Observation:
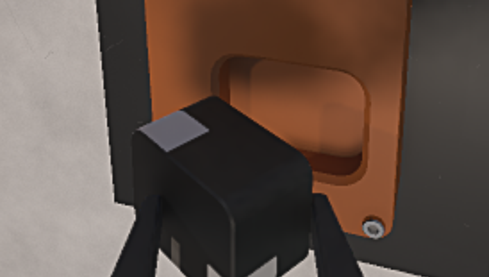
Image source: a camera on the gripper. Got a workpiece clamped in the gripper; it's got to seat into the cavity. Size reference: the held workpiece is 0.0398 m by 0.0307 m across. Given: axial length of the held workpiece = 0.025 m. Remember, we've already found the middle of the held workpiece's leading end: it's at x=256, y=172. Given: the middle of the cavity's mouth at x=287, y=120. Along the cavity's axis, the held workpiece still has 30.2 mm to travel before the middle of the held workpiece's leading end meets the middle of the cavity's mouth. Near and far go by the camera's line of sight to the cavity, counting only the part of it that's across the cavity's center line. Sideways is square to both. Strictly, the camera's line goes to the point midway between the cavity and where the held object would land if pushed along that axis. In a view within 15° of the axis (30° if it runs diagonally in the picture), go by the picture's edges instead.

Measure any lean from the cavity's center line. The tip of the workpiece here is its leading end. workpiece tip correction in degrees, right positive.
-28
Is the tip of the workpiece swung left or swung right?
It's swung right.
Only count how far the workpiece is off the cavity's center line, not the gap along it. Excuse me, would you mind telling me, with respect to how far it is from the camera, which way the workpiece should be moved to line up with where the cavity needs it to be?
Farther from the camera
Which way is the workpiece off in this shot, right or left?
It's off to the left.
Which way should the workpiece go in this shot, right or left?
It should go right.
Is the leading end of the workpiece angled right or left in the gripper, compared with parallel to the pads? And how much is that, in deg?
50° right
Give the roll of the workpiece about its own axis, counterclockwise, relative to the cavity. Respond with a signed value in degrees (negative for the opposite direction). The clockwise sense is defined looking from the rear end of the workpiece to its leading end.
-1
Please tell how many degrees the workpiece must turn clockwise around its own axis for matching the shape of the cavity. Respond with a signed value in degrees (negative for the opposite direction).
-1
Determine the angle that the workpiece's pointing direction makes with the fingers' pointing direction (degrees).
50
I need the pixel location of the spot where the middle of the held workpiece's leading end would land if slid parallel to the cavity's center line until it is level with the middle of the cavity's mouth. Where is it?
x=286, y=108
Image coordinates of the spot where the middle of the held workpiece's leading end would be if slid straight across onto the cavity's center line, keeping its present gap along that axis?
x=257, y=185
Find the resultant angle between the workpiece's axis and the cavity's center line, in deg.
30
